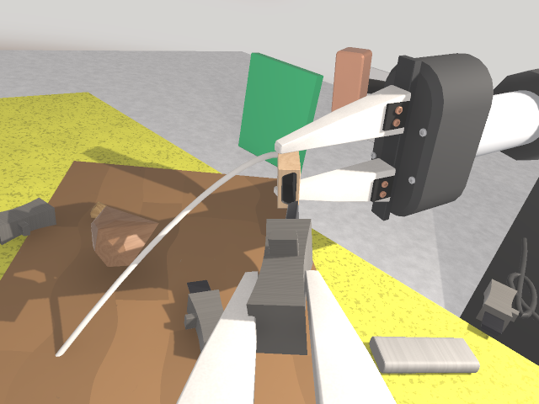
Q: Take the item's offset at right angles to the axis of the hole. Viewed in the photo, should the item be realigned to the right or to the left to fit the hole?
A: Left
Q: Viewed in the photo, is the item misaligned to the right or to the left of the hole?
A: Right
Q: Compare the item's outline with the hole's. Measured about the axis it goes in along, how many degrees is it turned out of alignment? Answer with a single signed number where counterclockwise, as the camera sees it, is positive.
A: +5.3 degrees
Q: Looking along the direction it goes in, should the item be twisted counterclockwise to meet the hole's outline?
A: No.
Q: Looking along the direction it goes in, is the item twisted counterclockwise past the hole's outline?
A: Yes.
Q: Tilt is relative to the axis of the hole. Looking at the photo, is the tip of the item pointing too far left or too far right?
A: It's pointing too far right.
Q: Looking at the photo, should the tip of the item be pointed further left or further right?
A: It should be pointed further left.
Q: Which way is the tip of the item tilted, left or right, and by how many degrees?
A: Right, 6.8 degrees
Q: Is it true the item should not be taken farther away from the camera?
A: Yes
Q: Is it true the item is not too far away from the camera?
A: No
